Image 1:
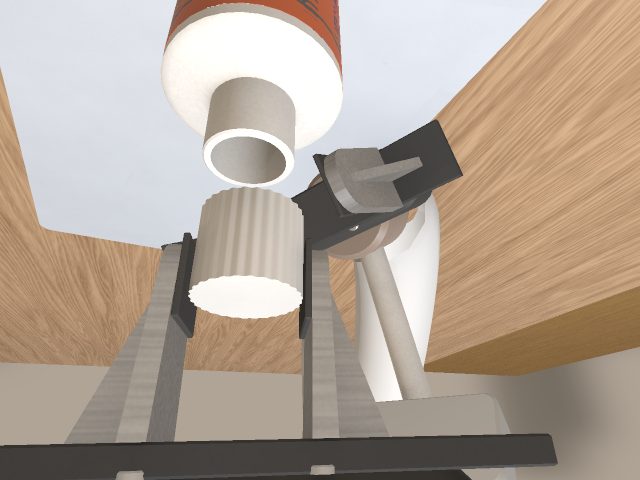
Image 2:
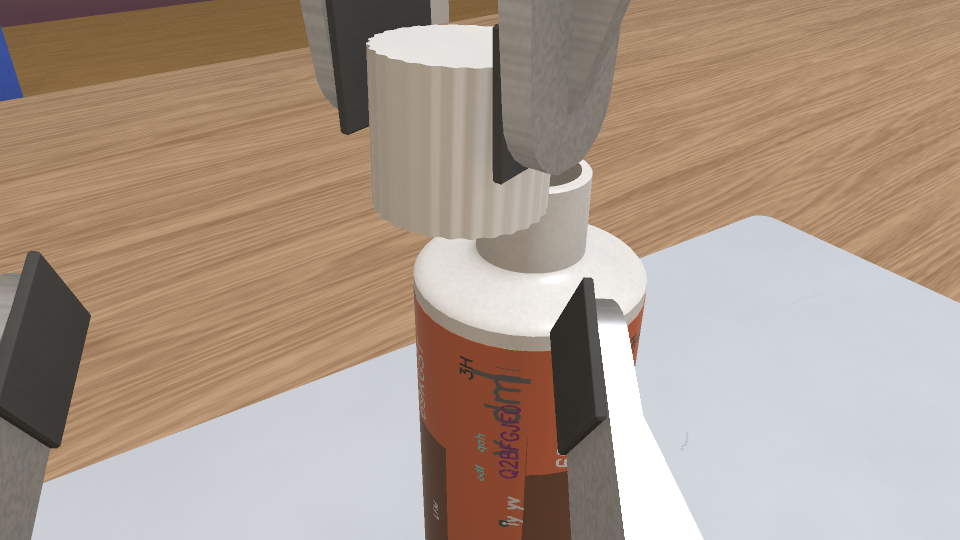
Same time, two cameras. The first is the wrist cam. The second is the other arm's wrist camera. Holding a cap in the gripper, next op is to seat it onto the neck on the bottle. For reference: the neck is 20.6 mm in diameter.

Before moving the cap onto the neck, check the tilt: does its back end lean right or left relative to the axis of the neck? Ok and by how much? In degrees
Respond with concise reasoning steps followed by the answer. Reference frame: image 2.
Leading end at x=460, y=200
20 mm back along its center line: x=463, y=71
If it were straight, that would be at x=459, y=72
The difference has a component of 3.9 px right
At about 7.04 px/mm, that's 3.9 / 7.04 = 0.6 mm
Its back end leans asin(0.6 / 20) = 2° that way, so its leading end points left
Answer: 2° right
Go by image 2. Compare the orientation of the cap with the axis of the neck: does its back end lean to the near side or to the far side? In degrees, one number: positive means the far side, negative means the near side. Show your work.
Leading end at x=460, y=200
20 mm back along its center line: x=463, y=71
If it were straight, that would be at x=459, y=72
The difference has a component of 1.4 px to the far side
At about 2.05 px/mm, that's 1.4 / 2.05 = 0.7 mm
Its back end leans asin(0.7 / 20) = 2° that way, so its leading end points to the near side
Answer: 2
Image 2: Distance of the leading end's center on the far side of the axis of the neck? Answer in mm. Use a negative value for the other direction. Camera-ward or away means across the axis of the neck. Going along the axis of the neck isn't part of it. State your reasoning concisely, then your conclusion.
Image 2: leading end at x=460, y=200, neck at x=534, y=167
Image 1: leading end at x=253, y=217, neck at x=248, y=162
Let g be the gap along the axis, d the offset away from image 2's camera, and s the offset to the right in image 2
s ≈ -12.1 mm
In image 2 it looks -5.5 mm out along the axis: 0.92 g + 0.39 d + 0.02 s = -5.5
In image 1 it looks 14.6 mm out along the axis: 0.78 g - 0.47 d - 0.41 s = 14.6
Solving: g = 1.7 mm, d = -17.6 mm
Answer: -17.6
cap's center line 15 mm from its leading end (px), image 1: x=249, y=266
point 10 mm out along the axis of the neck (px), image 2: x=537, y=112
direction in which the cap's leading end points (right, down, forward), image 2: [-0.04, 0.87, 0.49]
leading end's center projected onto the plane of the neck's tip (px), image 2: x=460, y=210
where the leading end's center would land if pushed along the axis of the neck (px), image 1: x=253, y=211
